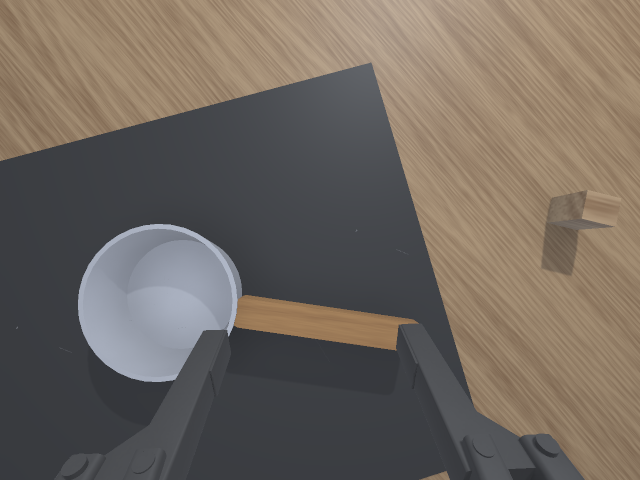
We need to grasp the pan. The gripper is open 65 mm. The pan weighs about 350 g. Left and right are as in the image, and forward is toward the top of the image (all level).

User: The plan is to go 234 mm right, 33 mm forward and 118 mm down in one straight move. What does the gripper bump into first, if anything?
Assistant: Nothing
